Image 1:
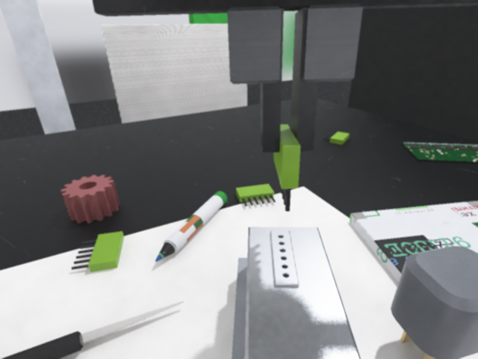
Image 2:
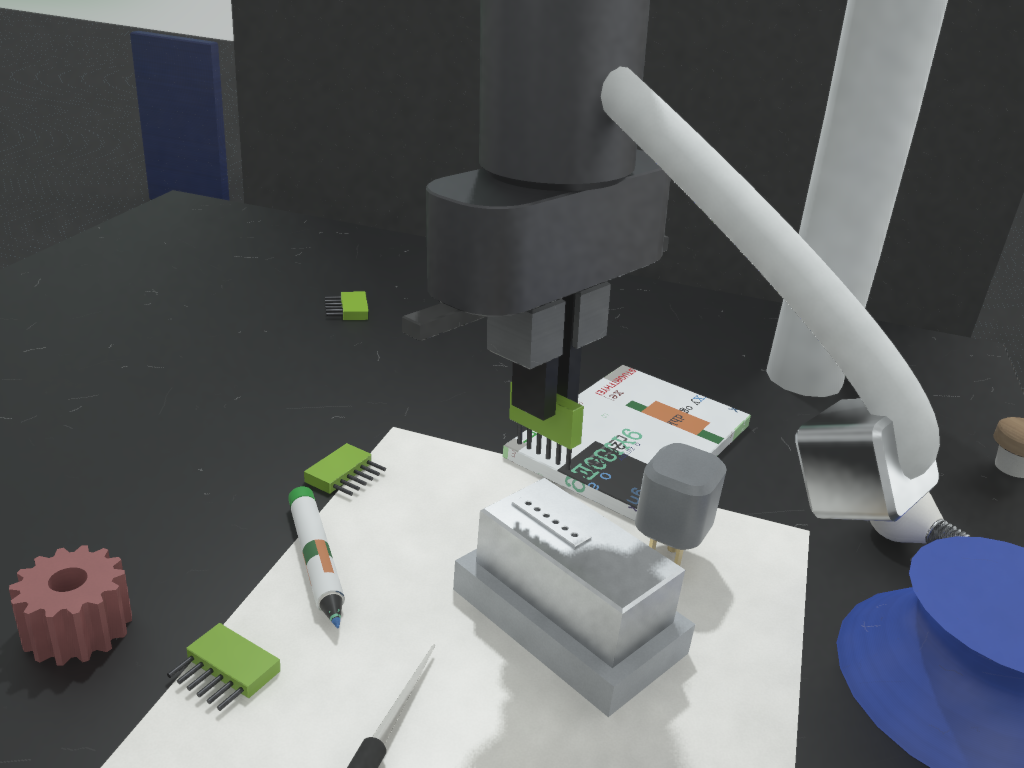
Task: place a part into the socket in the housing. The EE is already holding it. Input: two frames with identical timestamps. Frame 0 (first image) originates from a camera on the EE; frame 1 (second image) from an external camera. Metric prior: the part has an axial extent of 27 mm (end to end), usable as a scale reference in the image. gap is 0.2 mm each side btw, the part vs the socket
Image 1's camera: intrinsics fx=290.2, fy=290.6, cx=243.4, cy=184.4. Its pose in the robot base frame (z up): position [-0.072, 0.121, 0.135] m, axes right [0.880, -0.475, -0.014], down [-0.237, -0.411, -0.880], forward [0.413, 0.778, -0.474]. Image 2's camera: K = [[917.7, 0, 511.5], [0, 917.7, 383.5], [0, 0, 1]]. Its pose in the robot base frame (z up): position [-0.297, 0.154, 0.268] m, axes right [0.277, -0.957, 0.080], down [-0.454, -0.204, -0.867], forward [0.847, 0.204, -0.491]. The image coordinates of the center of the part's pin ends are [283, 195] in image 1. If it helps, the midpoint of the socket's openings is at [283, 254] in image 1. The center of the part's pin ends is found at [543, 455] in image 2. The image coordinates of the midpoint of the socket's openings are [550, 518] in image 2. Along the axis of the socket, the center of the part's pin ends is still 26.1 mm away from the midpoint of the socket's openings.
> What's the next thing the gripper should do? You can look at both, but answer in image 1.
Tilt the part's top 3 deg toward the camera, pivoting on its bottom. Move the part 1.4 mm right and 7.3 mm toward the camera. Then guide it straight in.
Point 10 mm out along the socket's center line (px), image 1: [284, 236]
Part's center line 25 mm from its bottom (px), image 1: [285, 139]
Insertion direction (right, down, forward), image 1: [0.01, 0.88, 0.47]
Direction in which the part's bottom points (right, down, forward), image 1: [0.03, 0.91, 0.42]
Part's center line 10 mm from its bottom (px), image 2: [544, 433]
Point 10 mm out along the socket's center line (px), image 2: [553, 498]
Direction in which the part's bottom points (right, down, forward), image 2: [-0.03, 0.89, 0.46]
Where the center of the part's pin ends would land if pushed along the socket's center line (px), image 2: [536, 509]
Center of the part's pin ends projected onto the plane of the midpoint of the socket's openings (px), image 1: [280, 243]
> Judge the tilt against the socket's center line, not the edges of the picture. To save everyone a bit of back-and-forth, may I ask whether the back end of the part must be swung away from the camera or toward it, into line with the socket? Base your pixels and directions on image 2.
Toward
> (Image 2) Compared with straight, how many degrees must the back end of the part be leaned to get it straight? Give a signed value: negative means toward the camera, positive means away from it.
-2°
